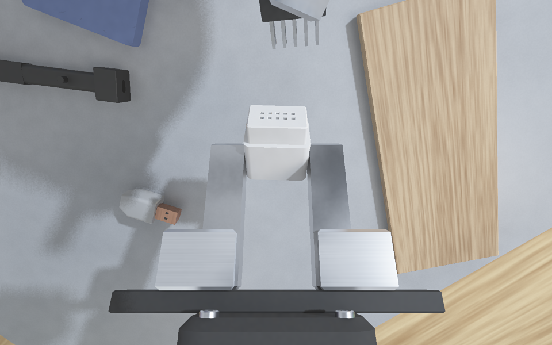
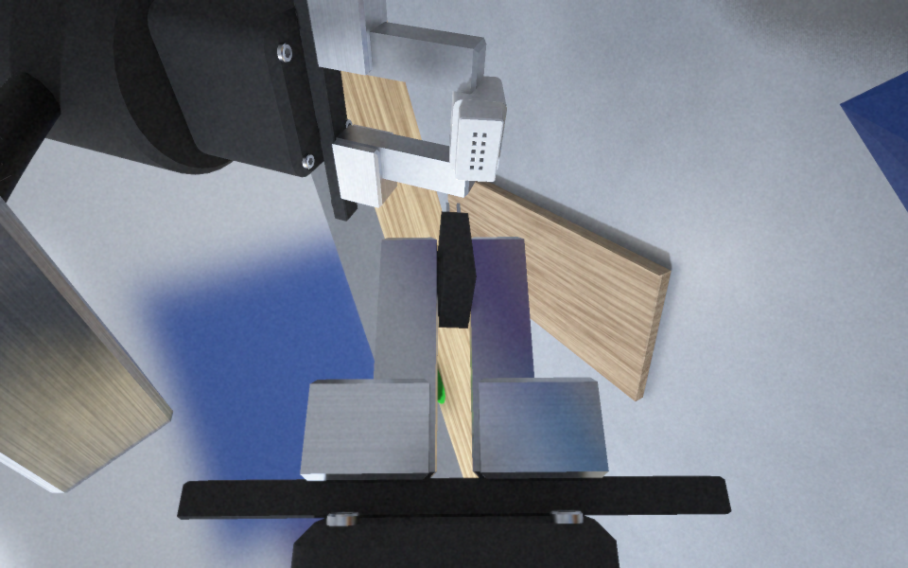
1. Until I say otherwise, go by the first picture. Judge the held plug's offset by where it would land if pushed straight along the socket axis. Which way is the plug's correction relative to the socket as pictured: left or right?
Left
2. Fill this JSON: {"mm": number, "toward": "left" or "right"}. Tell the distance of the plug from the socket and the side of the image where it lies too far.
{"mm": 4.3, "toward": "right"}
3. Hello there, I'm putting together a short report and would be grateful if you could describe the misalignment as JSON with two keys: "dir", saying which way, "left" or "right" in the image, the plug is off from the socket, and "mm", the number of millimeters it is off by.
{"dir": "right", "mm": 4.3}
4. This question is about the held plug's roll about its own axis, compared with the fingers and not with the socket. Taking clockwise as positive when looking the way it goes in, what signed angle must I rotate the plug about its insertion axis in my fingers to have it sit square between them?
-6°
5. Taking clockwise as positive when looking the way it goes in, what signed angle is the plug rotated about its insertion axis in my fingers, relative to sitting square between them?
6°
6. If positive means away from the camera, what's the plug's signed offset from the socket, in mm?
-7.4 mm
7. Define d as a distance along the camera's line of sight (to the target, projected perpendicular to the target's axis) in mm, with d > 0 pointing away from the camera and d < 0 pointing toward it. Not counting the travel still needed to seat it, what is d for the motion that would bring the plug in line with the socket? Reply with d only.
7.4
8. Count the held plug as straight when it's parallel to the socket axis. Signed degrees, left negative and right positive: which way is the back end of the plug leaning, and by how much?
-7°
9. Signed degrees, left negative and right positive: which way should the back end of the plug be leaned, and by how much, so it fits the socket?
+7°
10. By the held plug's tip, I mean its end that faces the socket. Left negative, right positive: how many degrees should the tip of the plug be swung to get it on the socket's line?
-7°
